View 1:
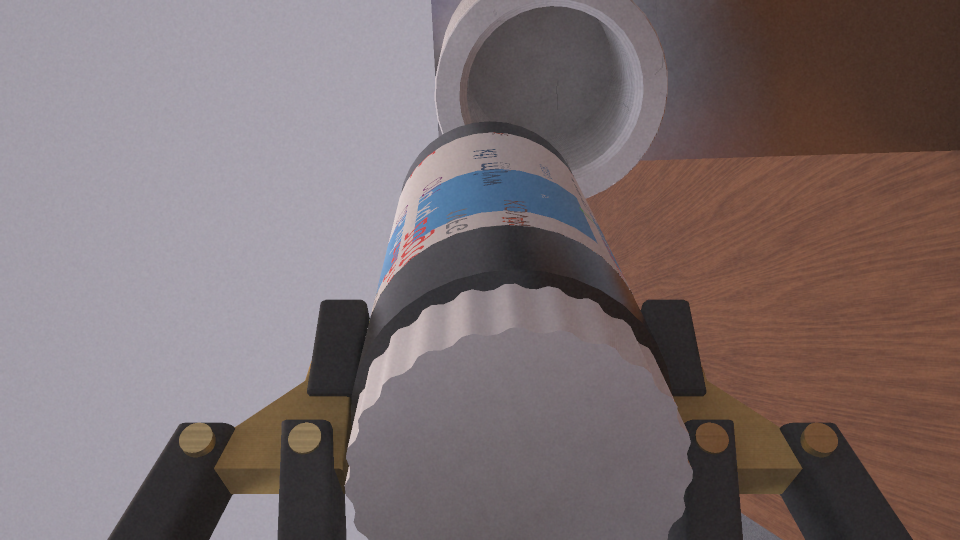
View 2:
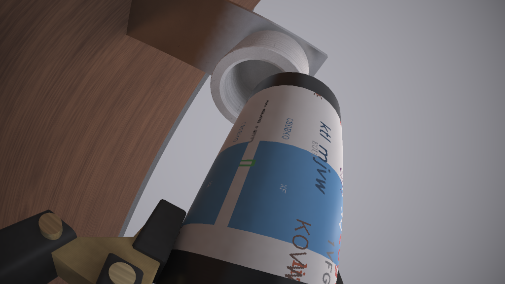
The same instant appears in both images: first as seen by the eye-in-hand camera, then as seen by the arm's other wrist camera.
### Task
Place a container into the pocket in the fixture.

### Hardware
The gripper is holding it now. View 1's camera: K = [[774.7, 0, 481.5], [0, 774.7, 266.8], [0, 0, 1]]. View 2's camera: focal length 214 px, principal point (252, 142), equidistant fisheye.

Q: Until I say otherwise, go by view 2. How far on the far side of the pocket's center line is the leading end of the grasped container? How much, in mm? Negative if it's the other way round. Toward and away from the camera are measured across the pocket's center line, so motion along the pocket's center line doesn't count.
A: -15.9
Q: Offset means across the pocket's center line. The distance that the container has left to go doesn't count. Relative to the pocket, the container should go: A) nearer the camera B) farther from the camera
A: B
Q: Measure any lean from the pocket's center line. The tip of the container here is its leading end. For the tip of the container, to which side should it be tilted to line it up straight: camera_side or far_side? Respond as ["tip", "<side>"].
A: ["tip", "far_side"]
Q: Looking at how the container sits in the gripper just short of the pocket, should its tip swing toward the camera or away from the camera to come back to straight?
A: Its tip should swing 2° away from the camera.
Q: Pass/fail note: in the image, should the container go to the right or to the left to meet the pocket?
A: To the left
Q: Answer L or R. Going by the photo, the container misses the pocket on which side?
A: R
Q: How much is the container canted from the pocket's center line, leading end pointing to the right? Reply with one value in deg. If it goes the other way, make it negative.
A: 1
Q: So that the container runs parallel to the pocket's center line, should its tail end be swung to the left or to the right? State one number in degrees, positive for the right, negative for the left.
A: 1
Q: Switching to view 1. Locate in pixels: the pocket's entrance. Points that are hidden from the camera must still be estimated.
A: (551, 95)
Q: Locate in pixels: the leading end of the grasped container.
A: (489, 208)
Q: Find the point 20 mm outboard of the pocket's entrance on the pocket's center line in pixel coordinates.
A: (558, 113)
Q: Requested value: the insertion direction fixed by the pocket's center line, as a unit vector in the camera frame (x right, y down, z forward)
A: [-0.01, -0.42, 0.91]
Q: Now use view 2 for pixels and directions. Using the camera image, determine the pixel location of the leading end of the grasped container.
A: (293, 112)
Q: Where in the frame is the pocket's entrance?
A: (256, 94)
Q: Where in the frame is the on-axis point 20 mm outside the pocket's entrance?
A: (248, 112)
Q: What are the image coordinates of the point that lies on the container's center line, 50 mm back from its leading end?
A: (271, 204)
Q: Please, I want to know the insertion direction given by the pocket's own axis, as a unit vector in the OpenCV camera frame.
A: [0.24, -0.65, 0.72]
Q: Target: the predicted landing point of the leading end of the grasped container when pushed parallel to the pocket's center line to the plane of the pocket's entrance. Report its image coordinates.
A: (298, 84)
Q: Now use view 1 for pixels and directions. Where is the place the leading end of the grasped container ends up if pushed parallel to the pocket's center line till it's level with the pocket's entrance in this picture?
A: (487, 170)
